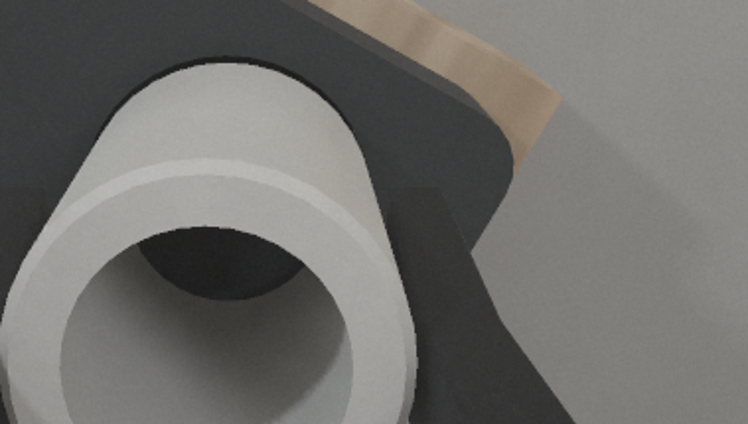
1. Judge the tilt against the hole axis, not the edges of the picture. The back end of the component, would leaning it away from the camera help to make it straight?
Yes

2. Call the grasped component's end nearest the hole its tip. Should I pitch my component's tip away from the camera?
No.

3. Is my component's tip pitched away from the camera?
Yes.

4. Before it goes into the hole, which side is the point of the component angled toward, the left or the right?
It's angled toward the right.

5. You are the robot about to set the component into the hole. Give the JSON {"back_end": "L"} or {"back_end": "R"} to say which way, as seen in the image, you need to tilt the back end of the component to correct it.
{"back_end": "R"}

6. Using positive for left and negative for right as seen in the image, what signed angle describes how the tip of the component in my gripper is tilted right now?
-2.1°
